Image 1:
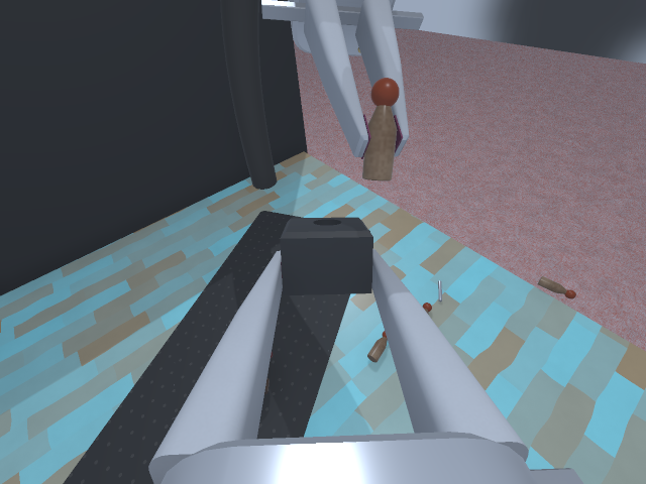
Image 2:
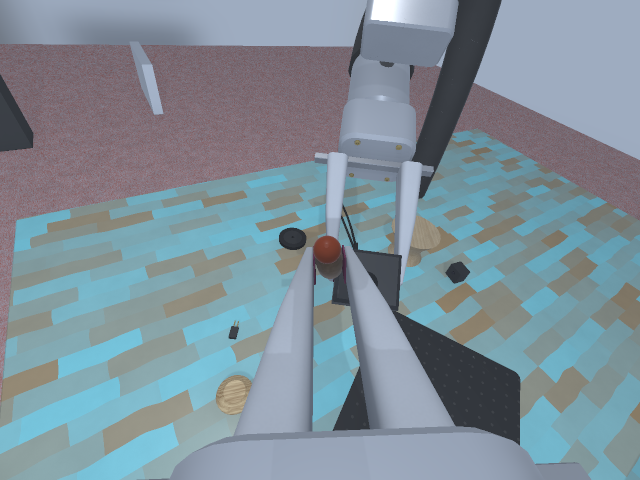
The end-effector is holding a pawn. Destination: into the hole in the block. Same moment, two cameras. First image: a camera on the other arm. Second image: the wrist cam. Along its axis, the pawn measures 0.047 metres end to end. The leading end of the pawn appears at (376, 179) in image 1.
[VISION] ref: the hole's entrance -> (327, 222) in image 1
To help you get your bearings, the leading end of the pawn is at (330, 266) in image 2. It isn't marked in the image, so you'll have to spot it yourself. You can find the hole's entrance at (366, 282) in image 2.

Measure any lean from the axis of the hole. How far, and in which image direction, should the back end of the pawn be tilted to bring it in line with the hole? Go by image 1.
4° to the left

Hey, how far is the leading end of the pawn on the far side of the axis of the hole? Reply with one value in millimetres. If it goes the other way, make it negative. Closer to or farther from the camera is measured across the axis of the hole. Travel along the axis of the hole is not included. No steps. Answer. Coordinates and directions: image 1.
-0.7

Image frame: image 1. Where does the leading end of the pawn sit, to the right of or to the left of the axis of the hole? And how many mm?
right, 25.3 mm

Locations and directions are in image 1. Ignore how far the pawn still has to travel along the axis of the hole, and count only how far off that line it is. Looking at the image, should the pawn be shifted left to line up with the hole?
Yes
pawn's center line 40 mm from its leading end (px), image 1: (384, 93)
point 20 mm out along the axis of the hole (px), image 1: (327, 184)
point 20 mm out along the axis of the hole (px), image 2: (370, 279)
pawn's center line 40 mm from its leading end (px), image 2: (327, 249)
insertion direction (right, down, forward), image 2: [0.00, 0.28, 0.96]
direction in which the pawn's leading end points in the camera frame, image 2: [0.06, 0.31, 0.95]
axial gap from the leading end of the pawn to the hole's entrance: 22.6 mm
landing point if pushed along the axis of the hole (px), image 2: (329, 272)
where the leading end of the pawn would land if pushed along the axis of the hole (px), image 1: (375, 222)

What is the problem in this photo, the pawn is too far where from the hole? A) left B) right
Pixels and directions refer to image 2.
A

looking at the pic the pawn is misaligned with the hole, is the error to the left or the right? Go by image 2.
to the left
